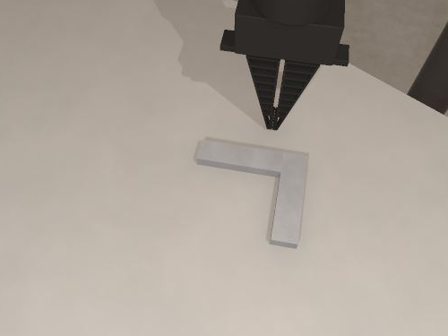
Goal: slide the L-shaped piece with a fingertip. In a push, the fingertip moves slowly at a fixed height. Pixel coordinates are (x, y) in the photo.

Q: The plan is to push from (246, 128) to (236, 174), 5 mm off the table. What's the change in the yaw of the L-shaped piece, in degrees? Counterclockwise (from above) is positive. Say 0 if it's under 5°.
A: 22

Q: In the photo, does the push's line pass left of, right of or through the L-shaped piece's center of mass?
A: Left of it

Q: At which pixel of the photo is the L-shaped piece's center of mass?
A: (265, 178)

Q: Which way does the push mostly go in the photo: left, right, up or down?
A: down
